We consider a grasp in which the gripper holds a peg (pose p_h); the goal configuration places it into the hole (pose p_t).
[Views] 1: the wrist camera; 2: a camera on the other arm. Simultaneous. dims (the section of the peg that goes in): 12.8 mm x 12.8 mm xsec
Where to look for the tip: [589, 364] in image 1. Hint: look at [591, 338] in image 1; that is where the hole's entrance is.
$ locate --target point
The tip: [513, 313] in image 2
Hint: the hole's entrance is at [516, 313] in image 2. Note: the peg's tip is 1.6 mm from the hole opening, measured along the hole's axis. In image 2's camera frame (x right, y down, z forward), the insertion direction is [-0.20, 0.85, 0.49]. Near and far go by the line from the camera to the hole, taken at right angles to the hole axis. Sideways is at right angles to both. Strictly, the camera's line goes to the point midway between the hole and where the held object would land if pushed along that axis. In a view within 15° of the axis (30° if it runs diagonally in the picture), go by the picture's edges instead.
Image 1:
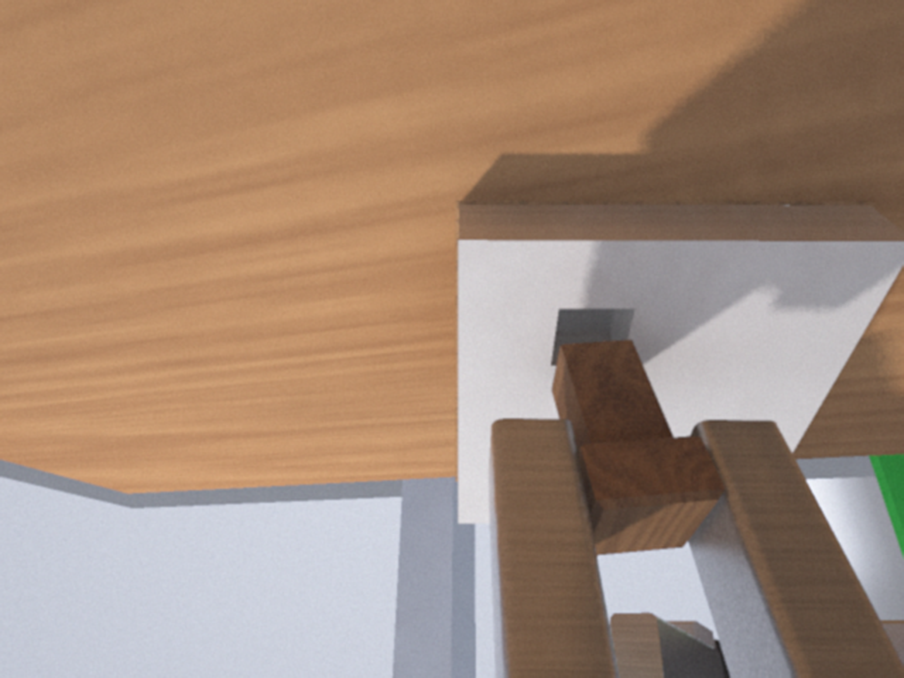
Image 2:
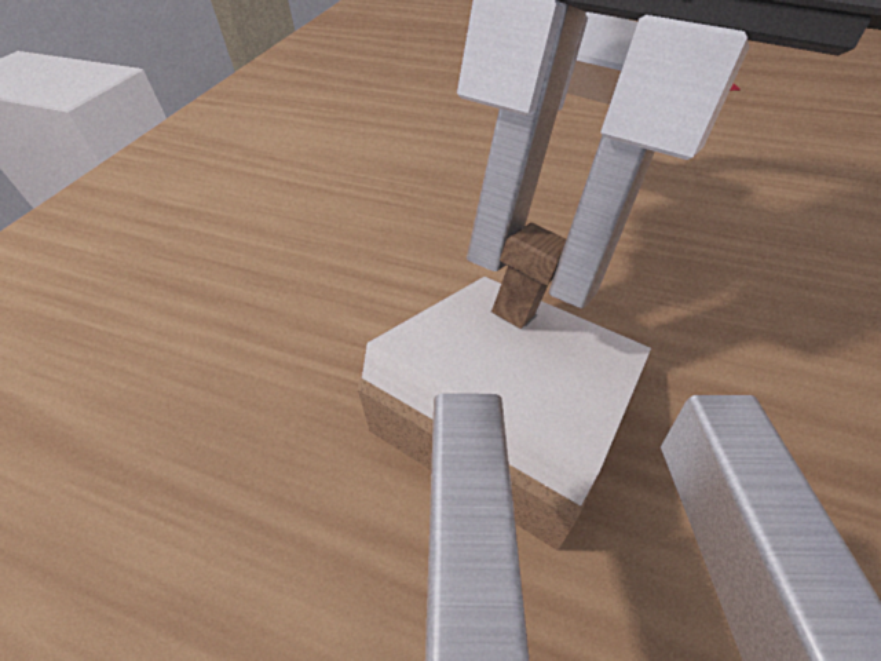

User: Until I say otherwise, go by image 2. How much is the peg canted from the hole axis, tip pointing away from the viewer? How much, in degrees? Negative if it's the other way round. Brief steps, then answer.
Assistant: If it were straight, the peg would be seen about 65° from end-on
It's seen about 55° from end-on
Its back end leans 65 - 55 = 10° toward the viewer, so its tip points away from the viewer
Final answer: +10

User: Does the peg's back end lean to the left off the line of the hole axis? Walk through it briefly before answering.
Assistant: Tip at [513, 313]
30 mm back along its center line: [541, 244]
If it were straight, that would be at [537, 237]
The difference has a component of 5.9 px to the right
At about 3.03 px/mm, that's 5.9 / 3.03 = 1.9 mm
Its back end leans asin(1.9 / 30) = 4° that way, so its tip points to the left
Final answer: no

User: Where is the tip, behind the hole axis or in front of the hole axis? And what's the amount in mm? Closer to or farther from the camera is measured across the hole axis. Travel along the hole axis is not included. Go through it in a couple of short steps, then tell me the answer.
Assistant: Image 2: tip at [513, 313], hole at [516, 313]
Image 1: tip at [589, 364], hole at [591, 338]
Let g be the gap along the axis, d the offset away from image 2's camera, and s the offset to the right in image 2
s ≈ -1.2 mm
In image 2 it looks -0.5 mm out along the axis: 0.9 g + 0.43 d = -0.5
In image 1 it looks 4.5 mm out along the axis: 0.65 g - 0.76 d + 0.07 s = 4.5
Solving: g = 1.7 mm, d = -4.6 mm
Final answer: in front, 4.6 mm
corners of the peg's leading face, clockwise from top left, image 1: [560, 343], [631, 338], [615, 383], [550, 388]
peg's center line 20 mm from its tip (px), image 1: [622, 459]
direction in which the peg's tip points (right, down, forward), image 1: [-0.09, -0.73, 0.68]
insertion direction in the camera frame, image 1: [0.02, -0.63, 0.78]
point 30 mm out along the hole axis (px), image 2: [540, 239]
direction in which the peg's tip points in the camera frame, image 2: [-0.22, 0.75, 0.63]
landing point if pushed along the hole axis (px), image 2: [511, 317]
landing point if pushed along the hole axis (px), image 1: [587, 358]
